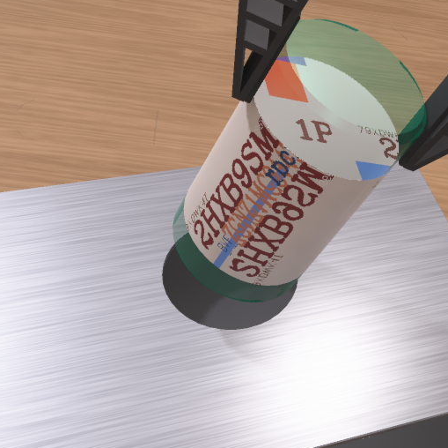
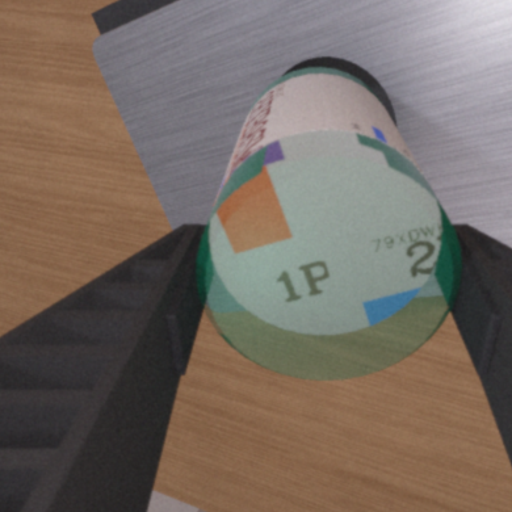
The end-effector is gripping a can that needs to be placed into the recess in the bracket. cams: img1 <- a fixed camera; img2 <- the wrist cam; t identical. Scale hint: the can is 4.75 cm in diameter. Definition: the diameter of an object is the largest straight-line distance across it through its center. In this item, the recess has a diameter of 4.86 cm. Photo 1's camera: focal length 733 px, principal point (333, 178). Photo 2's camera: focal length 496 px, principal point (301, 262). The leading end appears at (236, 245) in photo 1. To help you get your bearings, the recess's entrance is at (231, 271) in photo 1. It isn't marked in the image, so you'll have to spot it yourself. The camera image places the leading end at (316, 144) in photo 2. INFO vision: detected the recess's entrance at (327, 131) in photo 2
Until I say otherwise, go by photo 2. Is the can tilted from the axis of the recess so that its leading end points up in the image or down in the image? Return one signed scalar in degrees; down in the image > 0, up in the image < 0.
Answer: 0

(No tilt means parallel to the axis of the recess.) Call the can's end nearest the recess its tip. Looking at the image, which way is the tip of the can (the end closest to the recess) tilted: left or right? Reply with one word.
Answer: left

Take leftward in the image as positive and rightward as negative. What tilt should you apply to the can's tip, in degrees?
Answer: -21°

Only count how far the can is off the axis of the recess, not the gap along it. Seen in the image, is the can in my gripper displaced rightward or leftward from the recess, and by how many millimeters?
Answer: Rightward, 1.4 mm

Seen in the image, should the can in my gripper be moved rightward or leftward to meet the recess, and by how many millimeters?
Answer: Leftward, 1.4 mm
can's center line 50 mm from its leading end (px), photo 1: (302, 152)
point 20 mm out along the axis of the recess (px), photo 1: (233, 236)
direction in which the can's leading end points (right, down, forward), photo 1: [-0.48, 0.62, 0.63]
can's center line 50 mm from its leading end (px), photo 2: (322, 209)
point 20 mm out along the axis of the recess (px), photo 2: (307, 148)
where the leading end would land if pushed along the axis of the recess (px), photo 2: (331, 131)
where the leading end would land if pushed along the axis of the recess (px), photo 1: (235, 272)

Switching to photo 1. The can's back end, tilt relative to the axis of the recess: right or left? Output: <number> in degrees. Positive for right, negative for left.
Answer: +21

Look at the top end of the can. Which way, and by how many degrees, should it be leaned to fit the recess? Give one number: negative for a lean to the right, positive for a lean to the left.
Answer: +21°
